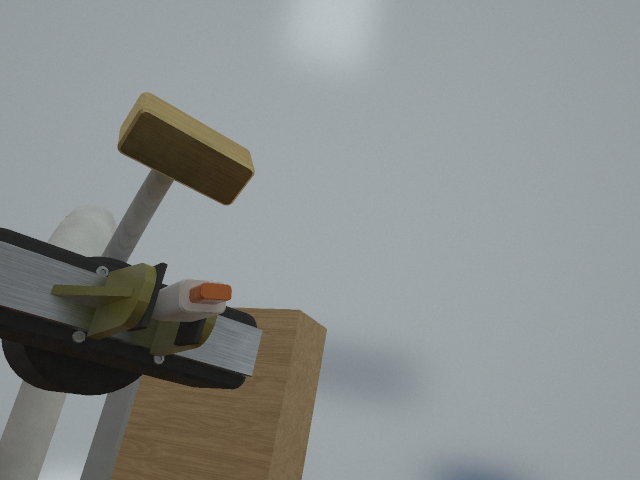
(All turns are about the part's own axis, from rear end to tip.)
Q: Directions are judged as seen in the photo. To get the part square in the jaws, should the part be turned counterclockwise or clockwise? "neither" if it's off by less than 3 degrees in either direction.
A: clockwise
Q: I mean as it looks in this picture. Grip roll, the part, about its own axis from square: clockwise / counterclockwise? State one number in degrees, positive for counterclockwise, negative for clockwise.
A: +14
